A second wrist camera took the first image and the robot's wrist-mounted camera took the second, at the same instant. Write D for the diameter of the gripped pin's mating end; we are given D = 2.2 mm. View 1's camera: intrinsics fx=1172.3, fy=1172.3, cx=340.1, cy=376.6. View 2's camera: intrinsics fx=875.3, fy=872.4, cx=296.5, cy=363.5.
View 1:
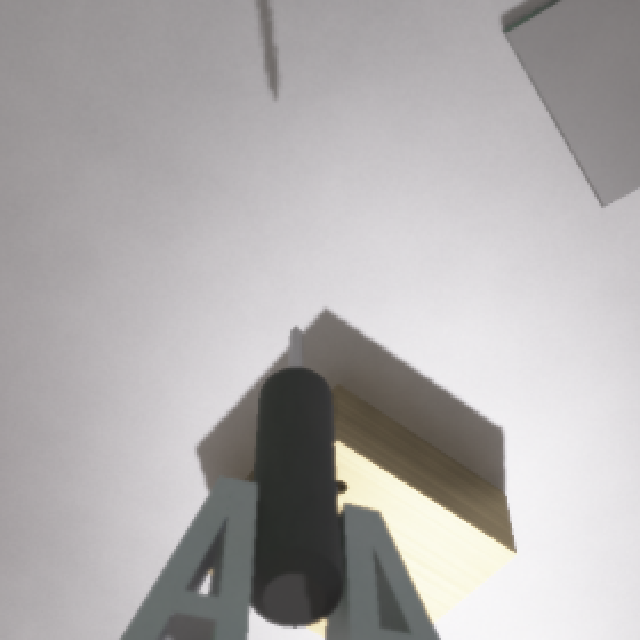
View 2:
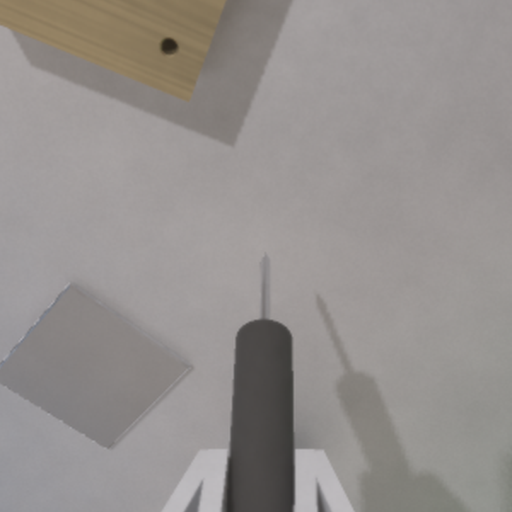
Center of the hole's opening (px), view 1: (338,487)
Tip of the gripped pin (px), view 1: (296,326)
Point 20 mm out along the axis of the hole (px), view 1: (338,557)
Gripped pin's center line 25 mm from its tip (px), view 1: (295,391)
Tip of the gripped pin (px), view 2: (266,252)
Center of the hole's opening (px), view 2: (169,47)
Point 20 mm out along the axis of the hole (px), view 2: (155,77)
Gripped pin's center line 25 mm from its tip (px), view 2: (264,330)
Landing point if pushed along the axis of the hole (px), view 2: (267,232)
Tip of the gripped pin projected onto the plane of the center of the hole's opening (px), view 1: (298,296)
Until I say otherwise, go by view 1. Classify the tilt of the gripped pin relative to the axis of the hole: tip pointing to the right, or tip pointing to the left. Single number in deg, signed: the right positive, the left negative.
-1.5
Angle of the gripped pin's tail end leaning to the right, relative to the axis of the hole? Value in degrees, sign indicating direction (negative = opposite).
+1.5
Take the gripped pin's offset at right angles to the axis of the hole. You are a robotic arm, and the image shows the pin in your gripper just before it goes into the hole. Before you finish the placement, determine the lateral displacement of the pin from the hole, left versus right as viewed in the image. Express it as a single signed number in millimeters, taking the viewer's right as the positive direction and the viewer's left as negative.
-8.4 mm
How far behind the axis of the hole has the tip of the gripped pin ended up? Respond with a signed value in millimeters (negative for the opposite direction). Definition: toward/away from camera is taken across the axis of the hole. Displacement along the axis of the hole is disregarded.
-43.9
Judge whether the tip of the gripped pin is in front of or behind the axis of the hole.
In front
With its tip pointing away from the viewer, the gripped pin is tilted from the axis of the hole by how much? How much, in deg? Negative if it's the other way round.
+9.2
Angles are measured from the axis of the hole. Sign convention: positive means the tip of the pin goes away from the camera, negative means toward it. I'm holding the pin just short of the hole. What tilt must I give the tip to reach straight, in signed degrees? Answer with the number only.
-9.2
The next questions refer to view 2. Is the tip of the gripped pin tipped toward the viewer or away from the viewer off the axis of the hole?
Toward
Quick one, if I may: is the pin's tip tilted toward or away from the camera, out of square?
Toward
